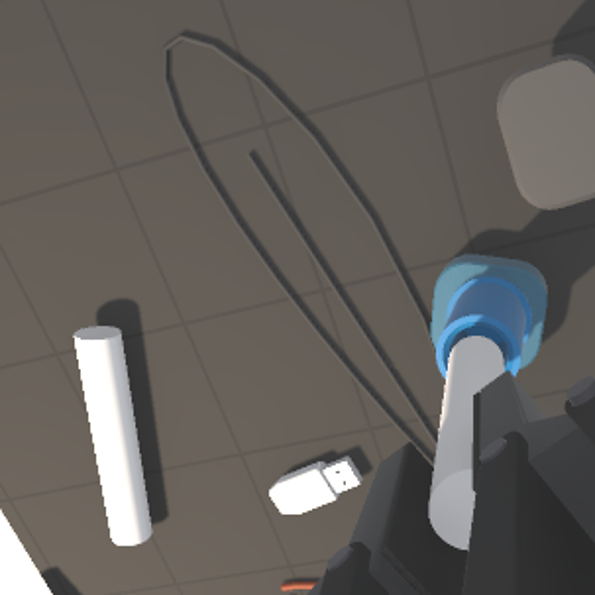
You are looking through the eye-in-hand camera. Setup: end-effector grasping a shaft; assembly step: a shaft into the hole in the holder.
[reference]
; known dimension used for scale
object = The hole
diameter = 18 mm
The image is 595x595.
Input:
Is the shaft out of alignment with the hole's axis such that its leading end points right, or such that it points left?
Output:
Left
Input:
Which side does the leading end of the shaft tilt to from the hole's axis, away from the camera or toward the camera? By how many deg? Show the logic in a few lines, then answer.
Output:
If it were straight, the shaft would be seen about 22° from end-on
It's seen about 16° from end-on
Its tail end leans 22 - 16 = 6° toward the camera, so its leading end points away from the camera
Answer: Away, 6 degrees
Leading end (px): [476, 362]
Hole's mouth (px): [478, 356]
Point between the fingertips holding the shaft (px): [475, 458]
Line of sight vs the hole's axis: 21 degrees
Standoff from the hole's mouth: 5.4 mm
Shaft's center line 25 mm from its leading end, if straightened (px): [466, 396]
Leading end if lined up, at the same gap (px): [476, 362]
